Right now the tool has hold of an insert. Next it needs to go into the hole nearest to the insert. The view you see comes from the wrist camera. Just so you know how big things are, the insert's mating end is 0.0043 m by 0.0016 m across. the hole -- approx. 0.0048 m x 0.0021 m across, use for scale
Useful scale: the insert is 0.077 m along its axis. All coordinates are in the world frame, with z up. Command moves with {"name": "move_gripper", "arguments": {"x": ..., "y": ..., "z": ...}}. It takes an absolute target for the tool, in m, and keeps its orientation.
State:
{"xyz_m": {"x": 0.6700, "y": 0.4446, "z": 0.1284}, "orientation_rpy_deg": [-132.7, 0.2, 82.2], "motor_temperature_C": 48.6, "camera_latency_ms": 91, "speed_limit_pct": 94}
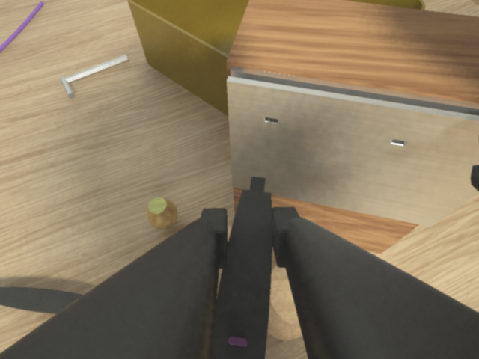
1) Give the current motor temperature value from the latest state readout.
48.6 C
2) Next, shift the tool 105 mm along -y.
{"name": "move_gripper", "arguments": {"x": 0.6700, "y": 0.3396, "z": 0.1284}}
